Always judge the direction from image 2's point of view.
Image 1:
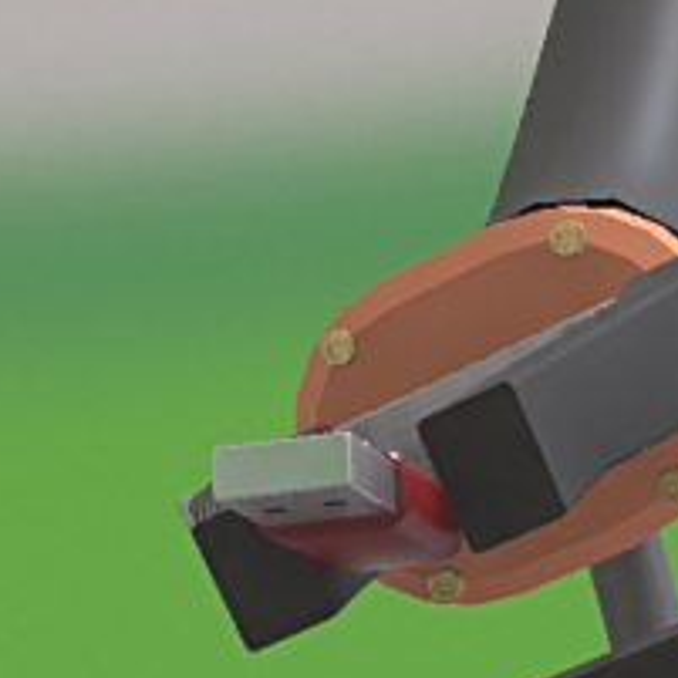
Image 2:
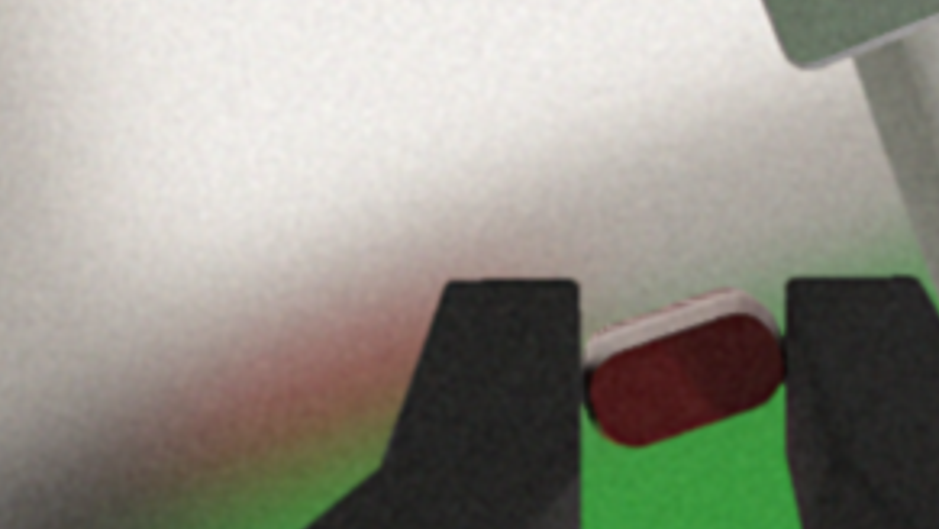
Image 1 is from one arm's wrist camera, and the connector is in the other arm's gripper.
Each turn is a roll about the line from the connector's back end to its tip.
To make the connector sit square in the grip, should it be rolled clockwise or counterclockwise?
Clockwise
